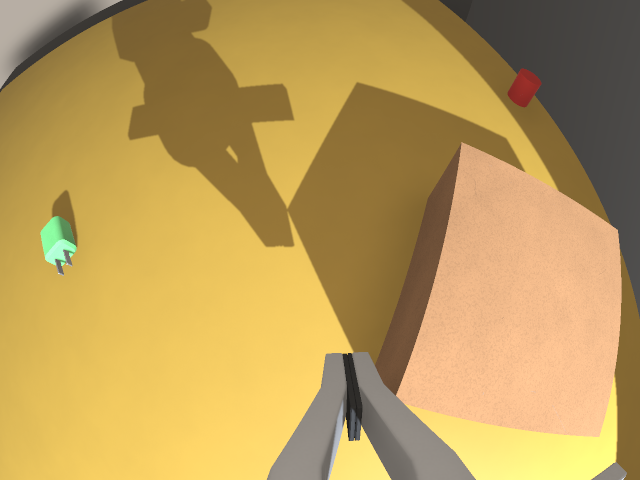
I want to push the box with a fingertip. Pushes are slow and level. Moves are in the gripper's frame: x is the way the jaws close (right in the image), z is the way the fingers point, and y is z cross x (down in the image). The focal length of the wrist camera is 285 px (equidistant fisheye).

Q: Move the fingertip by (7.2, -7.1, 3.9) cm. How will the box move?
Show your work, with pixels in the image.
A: The push goes from (346, 369) to (470, 199).
In the image, it goes mostly up.
The center of mass is at (518, 306). Projected to the push's height, it's at (538, 299).
The push's line passes left of the center of mass.
Pushing up, left of the center of mass, turns it clockwise.
Answer: It slides, and turns clockwise by about 10° (seen from above).

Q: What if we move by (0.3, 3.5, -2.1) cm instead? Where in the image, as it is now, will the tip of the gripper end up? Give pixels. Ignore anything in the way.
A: (354, 458)

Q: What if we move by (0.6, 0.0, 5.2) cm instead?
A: (350, 320)

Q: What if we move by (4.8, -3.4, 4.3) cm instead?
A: (426, 266)

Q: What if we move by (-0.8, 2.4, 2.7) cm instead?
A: (327, 379)
